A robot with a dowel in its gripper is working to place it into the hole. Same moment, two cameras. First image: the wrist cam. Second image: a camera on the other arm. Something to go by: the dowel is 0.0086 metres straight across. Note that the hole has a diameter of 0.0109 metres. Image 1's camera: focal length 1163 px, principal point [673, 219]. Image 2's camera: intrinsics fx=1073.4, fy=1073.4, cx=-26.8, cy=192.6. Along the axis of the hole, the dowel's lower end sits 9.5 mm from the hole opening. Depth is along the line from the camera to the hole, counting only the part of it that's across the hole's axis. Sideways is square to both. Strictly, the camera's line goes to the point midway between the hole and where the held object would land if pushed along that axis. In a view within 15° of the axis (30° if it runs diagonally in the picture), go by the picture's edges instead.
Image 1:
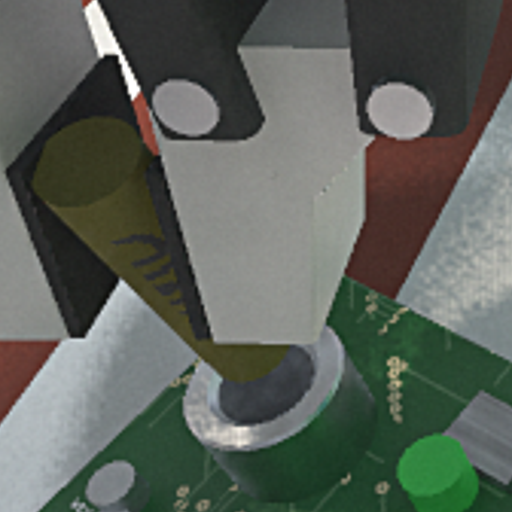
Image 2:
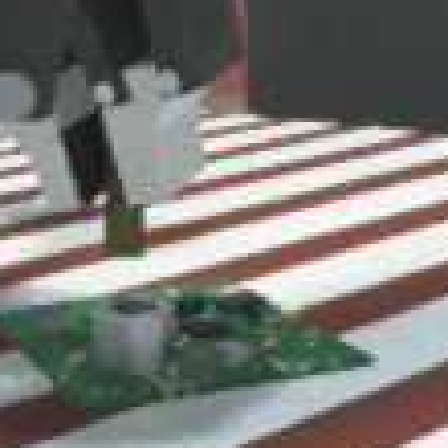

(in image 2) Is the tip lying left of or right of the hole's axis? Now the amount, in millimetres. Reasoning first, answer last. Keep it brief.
Tip at [123, 257], hole at [131, 304]
Gap along the axis ≈ 9.5 mm
Pushed straight in, it lands at [125, 299]
Its miss has a component of 5.9 px left
Scale that way ≈ 4.59 px/mm
Offset = 5.9 / 4.59 = 1.3 mm
So: 1.3 mm left
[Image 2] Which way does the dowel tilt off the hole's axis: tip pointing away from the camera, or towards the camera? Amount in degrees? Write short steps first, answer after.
If it were straight, the dowel would be seen about 75° from end-on
It's seen about 85° from end-on
Its back end leans 85 - 75 = 10° away from the camera, so its tip points towards the camera
So: 10° towards
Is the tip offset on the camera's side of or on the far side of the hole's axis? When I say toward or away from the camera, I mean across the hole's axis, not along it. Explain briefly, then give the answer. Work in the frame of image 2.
Image 2: tip at [123, 257], hole at [131, 304]
Image 1: tip at [249, 343], hole at [262, 377]
Let g be the gap along the axis, d the offset away from image 2's camera, and s the offset to the right in image 2
s ≈ -1.3 mm
In image 2 it looks 10.3 mm out along the axis: 0.95 g + 0.31 d = 10.3
In image 1 it looks 3.7 mm out along the axis: 0.69 g - 0.72 d + 0.07 s = 3.7
Solving: g = 9.6 mm, d = 3.9 mm
So: Far side
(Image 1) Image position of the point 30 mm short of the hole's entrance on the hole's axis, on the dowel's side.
[131, 193]
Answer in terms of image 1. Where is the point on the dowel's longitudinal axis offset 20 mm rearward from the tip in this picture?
[162, 245]
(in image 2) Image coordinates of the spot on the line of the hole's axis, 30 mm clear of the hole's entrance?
[126, 169]
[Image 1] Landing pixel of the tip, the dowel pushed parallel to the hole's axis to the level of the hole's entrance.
[285, 394]
